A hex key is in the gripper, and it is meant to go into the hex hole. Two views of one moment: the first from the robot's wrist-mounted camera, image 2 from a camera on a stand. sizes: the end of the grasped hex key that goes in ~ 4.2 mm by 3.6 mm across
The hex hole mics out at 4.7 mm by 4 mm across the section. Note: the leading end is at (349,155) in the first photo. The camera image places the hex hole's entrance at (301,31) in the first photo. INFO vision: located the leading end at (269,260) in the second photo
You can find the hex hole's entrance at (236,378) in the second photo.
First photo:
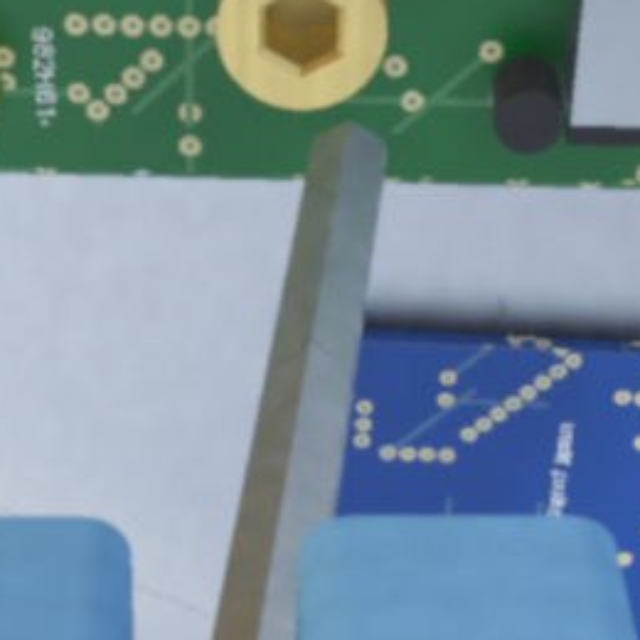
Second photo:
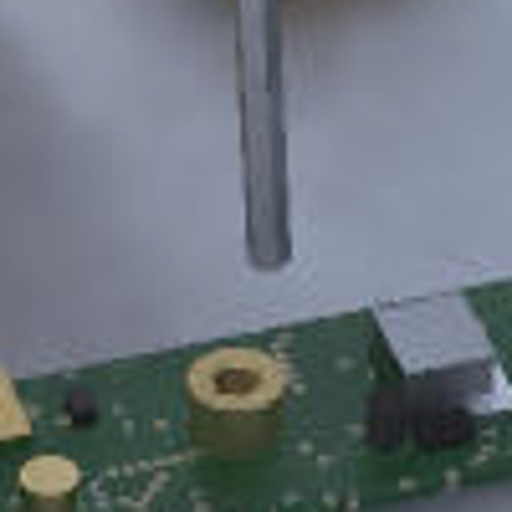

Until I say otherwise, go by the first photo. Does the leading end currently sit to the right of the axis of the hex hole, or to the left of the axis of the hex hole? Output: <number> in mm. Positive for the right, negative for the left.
+3
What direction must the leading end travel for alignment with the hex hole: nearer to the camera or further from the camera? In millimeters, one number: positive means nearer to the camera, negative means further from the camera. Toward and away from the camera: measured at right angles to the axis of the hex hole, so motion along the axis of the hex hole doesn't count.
0
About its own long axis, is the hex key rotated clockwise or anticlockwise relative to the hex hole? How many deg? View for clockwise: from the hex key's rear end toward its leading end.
0°
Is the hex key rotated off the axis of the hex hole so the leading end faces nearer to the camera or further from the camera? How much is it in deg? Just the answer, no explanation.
0°
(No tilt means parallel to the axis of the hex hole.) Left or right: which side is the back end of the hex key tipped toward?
Left
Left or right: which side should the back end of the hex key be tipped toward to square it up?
Right
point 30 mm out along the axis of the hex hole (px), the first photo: (285,318)
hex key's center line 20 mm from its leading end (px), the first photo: (312,368)
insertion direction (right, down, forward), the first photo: [0.05, -0.60, 0.80]
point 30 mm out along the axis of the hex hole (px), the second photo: (245,120)
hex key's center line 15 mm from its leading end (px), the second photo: (262,131)
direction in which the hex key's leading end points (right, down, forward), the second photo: [0.15, 0.64, 0.76]
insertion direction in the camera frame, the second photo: [0.07, 0.65, 0.76]
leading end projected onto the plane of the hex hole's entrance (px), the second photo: (265,375)
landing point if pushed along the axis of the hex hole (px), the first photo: (351,39)
